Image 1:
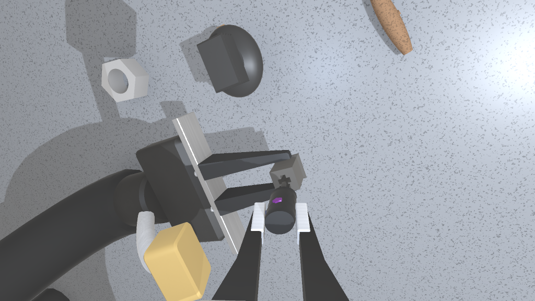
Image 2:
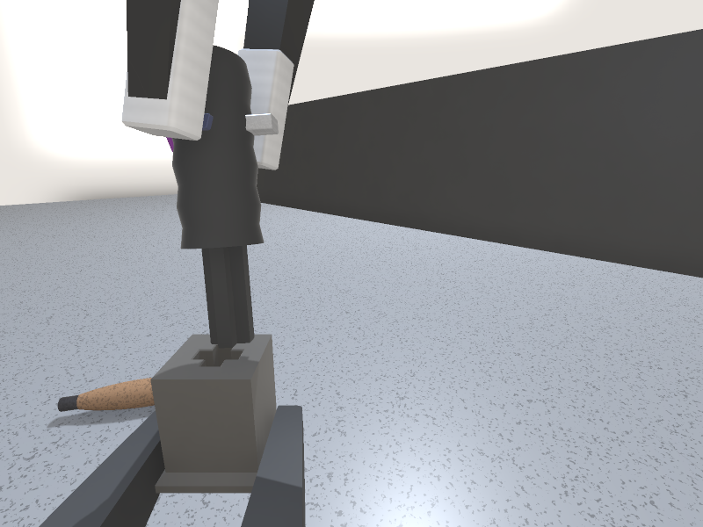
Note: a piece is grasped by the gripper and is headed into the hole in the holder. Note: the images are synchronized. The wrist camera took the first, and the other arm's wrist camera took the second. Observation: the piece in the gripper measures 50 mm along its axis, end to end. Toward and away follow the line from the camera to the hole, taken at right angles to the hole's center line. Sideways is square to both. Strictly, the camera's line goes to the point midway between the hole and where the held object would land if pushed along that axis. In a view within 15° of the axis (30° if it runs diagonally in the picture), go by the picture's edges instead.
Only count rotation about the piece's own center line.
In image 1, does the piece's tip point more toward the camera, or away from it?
away
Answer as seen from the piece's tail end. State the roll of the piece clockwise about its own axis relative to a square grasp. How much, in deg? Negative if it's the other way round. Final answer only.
-16.2
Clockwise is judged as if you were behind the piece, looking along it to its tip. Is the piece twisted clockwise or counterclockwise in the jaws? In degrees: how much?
counterclockwise, 16.2°
